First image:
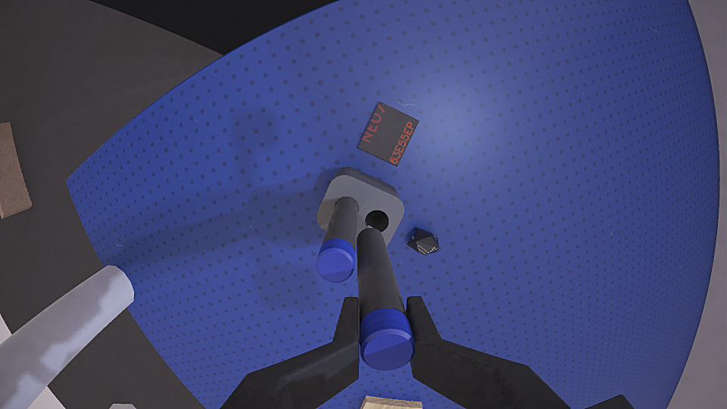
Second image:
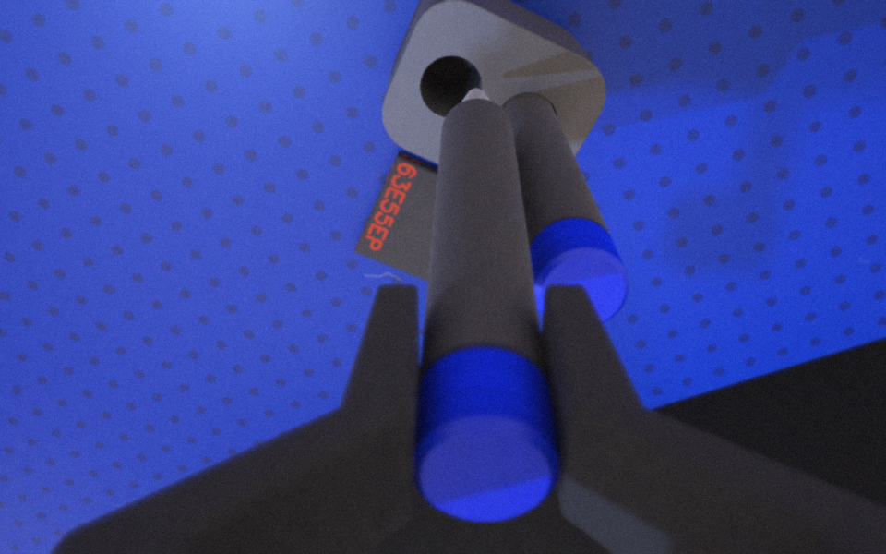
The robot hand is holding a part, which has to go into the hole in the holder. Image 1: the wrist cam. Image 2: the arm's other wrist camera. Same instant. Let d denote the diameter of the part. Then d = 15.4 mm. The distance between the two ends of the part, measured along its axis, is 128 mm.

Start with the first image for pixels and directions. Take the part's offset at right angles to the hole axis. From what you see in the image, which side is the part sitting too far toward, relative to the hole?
The left
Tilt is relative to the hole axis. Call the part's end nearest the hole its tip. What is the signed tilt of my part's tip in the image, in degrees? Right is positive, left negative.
-2°
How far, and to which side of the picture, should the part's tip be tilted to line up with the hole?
2° to the right
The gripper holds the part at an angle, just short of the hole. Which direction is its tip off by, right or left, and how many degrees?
Left, 2 degrees
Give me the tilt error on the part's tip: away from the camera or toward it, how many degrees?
Away from the camera, 2°
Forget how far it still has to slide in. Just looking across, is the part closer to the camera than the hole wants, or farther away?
farther away
